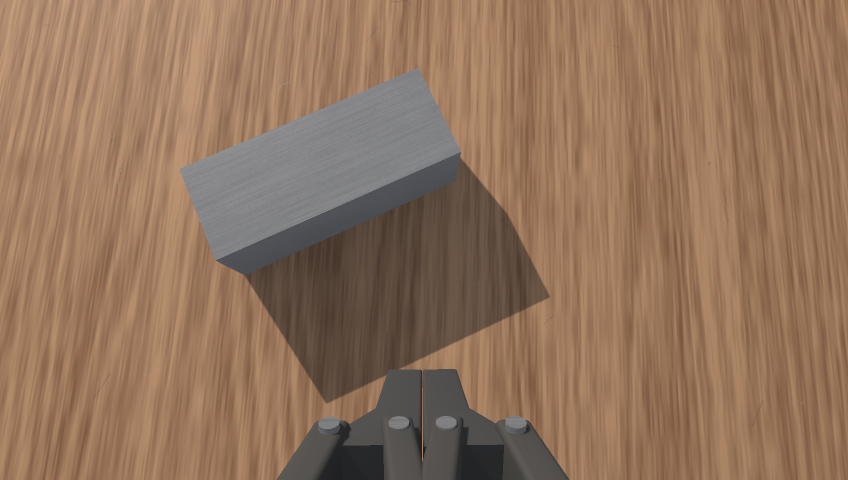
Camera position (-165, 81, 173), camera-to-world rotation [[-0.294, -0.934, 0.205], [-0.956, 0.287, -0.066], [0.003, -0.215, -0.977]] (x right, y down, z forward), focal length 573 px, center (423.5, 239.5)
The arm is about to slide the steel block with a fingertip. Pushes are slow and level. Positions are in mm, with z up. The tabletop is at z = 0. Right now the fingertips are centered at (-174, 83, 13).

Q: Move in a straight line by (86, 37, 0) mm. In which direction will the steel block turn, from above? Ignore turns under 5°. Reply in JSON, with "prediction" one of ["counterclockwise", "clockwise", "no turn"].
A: {"prediction": "clockwise"}

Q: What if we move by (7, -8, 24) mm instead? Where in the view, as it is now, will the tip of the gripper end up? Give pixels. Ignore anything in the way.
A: (445, 365)

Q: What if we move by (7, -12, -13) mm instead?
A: (453, 362)
